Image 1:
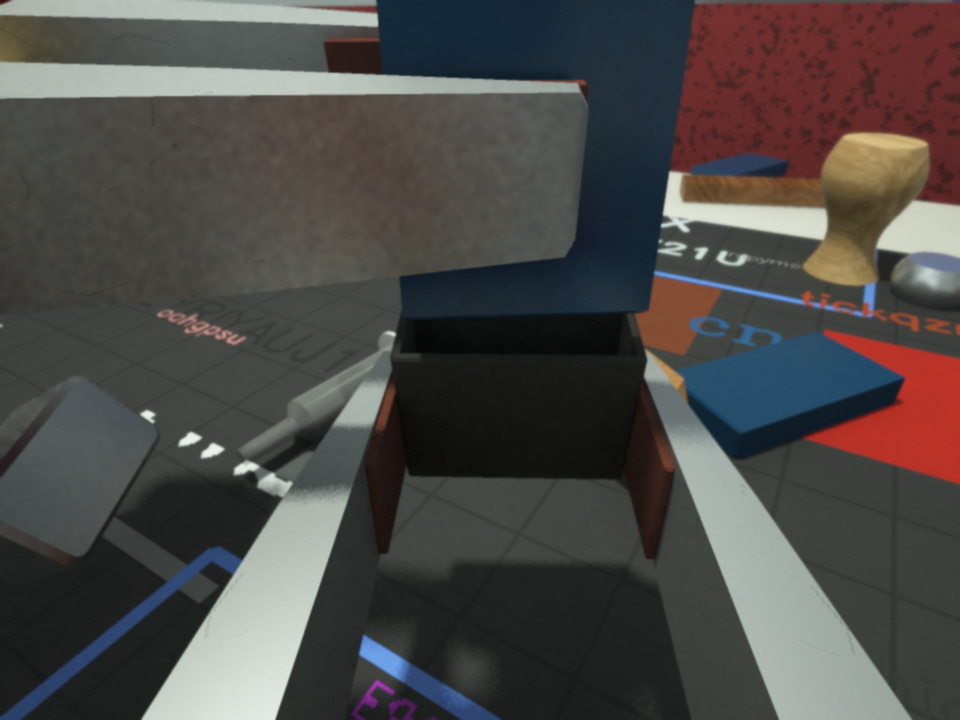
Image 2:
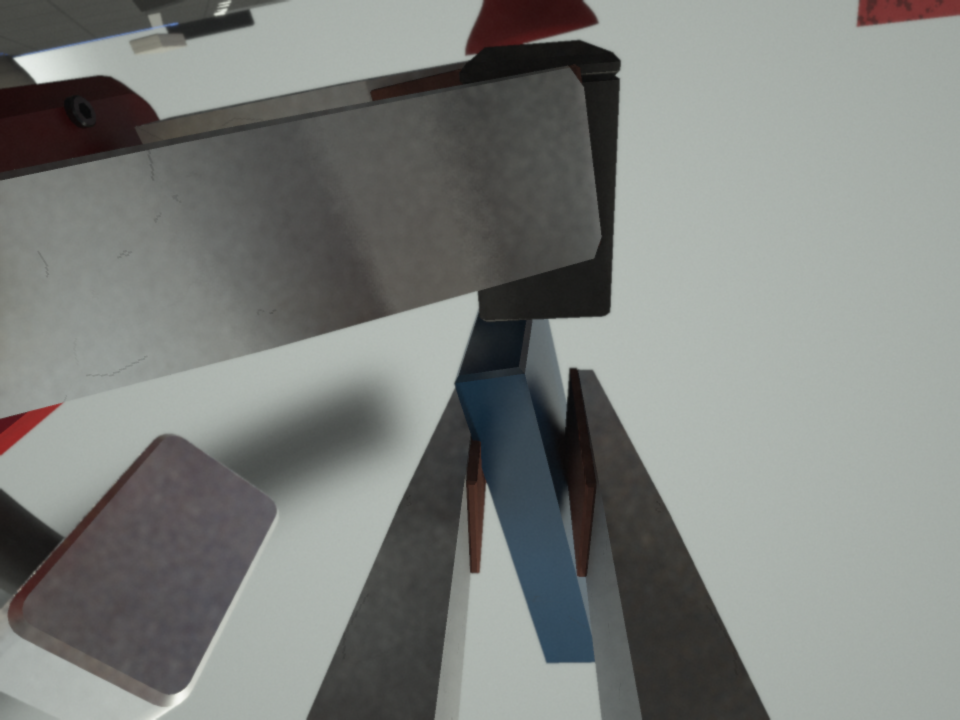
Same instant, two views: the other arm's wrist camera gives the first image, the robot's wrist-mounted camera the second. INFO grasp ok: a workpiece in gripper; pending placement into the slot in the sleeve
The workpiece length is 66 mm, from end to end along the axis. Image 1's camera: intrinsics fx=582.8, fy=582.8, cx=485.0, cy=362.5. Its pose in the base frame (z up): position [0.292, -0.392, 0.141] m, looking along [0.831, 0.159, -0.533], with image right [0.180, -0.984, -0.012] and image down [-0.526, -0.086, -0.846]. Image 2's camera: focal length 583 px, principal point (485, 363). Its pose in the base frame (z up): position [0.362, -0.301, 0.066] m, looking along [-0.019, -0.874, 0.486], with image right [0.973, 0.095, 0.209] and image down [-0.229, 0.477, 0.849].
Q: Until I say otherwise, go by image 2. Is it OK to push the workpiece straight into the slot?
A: Not yet. Tilt the workpiece's tail end 10 degrees to the left, pivoting on its tip. Twist it 5 degrees clockwise, as seen from its tail end. Move the workpiece 6.3 mm to the right. Then slide it straight in.

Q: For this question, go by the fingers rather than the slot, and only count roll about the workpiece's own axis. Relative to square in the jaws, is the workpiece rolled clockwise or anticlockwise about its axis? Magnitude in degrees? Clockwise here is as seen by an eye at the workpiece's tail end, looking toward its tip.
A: 5 degrees anticlockwise

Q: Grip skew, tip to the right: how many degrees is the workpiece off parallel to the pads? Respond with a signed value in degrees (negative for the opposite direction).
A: -13
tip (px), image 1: (522, 303)
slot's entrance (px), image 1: (517, 328)
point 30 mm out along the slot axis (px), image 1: (523, 132)
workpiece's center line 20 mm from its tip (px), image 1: (527, 151)
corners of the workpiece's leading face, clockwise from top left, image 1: (412, 294), (624, 288), (641, 313), (409, 319)
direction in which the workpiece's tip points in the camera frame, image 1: [0.00, 0.86, 0.50]
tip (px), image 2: (501, 318)
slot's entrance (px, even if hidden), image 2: (540, 262)
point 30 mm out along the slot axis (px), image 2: (544, 427)
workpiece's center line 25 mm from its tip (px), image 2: (533, 442)
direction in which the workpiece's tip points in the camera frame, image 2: [-0.24, -0.84, -0.49]
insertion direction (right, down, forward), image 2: [-0.07, -0.86, -0.51]
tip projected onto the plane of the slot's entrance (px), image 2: (497, 263)
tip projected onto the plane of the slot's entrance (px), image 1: (520, 353)

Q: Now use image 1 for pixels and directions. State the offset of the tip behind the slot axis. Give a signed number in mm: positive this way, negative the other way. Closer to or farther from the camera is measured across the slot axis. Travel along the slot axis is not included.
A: -6.2
